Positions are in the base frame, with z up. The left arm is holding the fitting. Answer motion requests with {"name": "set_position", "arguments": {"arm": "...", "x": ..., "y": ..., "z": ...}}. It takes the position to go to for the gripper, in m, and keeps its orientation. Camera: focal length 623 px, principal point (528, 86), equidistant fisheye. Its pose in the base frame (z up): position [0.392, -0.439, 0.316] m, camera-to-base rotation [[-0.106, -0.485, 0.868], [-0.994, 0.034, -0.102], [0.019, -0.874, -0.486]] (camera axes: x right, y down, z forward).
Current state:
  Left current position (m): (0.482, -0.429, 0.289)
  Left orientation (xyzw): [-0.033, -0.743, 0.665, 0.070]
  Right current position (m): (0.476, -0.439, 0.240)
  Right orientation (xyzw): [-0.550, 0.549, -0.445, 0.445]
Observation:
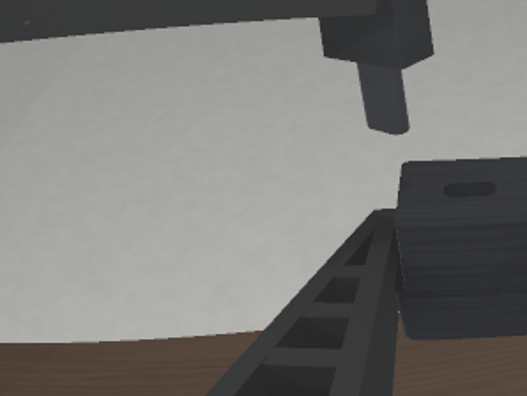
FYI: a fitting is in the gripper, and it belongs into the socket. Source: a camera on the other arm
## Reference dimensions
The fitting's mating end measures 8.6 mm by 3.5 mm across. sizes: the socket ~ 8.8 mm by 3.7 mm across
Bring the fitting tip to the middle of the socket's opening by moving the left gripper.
{"name": "set_position", "arguments": {"arm": "left", "x": 0.473, "y": -0.442, "z": 0.283}}
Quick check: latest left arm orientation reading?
[-0.033, -0.743, 0.665, 0.070]
